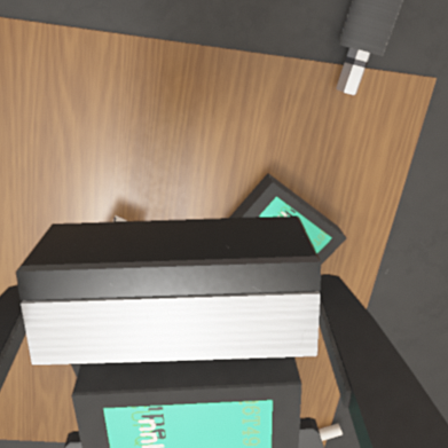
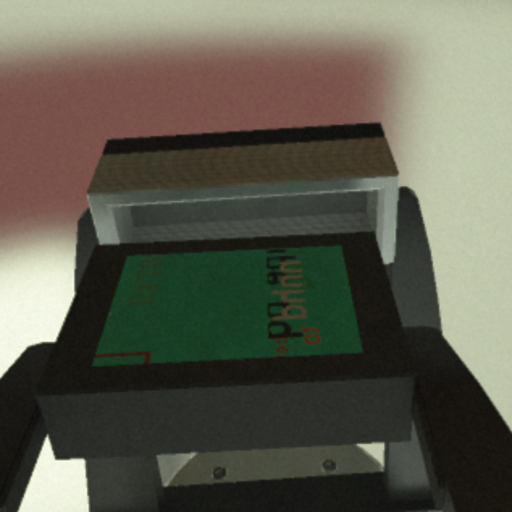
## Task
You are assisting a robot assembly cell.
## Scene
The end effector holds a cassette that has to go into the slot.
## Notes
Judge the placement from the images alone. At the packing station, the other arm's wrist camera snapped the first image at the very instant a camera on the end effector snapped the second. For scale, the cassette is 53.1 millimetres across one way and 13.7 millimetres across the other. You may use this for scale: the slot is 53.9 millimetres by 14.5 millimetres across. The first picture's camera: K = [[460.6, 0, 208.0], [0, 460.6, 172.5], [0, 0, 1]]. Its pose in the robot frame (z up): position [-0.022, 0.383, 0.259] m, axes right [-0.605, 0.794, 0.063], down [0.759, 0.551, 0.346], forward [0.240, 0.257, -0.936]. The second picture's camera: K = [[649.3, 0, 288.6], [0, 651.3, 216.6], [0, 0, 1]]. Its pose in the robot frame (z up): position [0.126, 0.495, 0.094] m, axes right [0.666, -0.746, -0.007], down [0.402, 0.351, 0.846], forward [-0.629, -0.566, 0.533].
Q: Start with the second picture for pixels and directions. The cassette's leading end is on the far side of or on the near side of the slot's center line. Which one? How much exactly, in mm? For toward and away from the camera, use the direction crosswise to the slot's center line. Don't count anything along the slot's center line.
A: Far side, 1.9 mm
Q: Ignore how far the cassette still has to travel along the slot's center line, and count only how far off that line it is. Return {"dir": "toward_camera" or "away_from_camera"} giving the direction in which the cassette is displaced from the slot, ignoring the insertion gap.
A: {"dir": "away_from_camera"}
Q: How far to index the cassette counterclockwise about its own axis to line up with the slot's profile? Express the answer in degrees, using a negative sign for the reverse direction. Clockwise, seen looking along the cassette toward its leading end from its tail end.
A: +1
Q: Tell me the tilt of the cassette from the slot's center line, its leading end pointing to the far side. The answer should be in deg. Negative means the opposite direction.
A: +5
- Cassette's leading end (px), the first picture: (187, 365)
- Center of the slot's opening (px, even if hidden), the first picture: (177, 328)
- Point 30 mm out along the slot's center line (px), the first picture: (183, 426)
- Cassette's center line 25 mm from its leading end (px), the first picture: (192, 437)
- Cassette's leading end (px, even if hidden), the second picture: (238, 266)
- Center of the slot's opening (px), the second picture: (247, 230)
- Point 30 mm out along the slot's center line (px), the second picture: (246, 335)
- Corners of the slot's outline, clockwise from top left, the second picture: (110, 210), (379, 192), (376, 250), (123, 266)
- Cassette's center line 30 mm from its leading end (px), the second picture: (232, 374)
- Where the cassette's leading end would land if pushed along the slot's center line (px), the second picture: (238, 238)
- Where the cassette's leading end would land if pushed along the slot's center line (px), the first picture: (185, 333)
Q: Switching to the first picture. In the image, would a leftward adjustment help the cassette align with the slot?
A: Yes
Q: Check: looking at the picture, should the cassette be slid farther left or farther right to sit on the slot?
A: Farther left
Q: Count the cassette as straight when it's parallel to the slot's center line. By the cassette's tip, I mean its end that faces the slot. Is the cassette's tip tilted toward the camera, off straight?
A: Yes.
